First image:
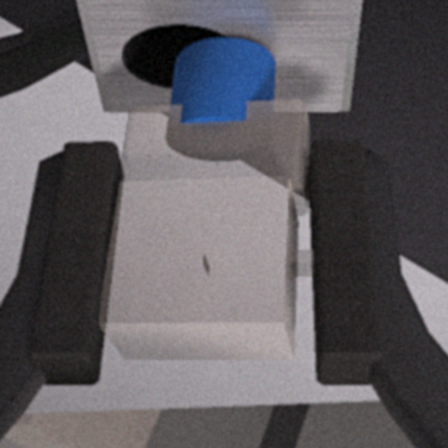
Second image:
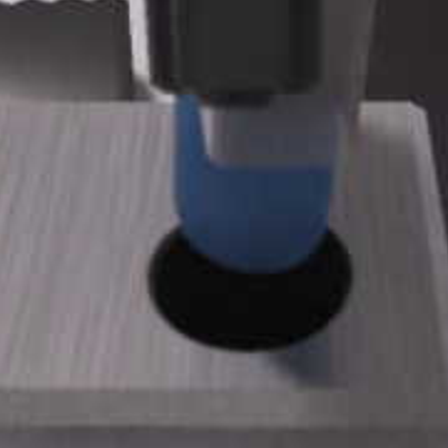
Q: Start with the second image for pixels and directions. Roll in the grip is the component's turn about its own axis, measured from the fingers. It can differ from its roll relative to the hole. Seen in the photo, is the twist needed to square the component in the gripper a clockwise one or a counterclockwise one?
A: It's a clockwise twist.
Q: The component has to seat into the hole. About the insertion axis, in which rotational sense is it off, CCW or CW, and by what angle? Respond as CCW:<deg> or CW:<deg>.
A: CCW:7.5
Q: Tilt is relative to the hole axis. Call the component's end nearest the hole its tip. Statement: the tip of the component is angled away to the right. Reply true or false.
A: false
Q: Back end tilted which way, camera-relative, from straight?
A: Toward the camera.
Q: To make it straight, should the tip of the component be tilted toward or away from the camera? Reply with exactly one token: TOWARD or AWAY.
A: TOWARD
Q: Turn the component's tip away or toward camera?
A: toward
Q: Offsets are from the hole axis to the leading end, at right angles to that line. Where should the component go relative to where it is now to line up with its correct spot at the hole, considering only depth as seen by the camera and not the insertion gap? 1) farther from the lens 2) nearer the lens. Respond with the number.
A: 2
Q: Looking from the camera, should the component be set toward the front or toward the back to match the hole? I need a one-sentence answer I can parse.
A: It should be set toward the front.
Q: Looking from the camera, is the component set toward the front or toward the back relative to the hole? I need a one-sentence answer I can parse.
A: It is set toward the back.
